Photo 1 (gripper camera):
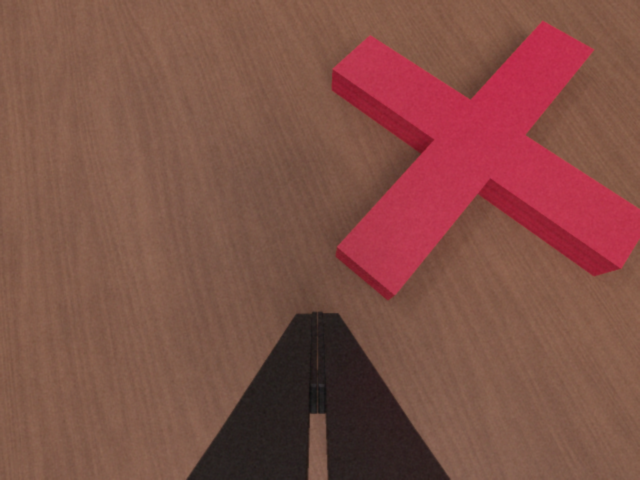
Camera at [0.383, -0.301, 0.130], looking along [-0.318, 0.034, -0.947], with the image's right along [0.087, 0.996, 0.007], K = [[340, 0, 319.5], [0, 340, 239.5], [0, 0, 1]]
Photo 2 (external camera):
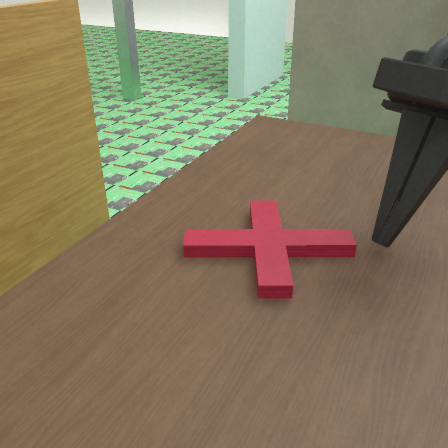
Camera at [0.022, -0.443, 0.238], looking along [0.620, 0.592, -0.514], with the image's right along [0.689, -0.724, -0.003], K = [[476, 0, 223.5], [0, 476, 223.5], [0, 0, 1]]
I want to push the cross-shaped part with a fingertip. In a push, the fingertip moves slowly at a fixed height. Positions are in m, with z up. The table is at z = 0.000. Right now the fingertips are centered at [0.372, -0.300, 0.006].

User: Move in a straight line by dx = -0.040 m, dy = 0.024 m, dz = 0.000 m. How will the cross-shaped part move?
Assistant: It slides, and turns clockwise by about 5° (seen from above).

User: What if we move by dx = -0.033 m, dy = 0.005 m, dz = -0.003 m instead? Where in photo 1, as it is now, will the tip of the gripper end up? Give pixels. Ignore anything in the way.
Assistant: [323, 237]

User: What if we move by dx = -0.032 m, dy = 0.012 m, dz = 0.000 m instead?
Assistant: [341, 235]
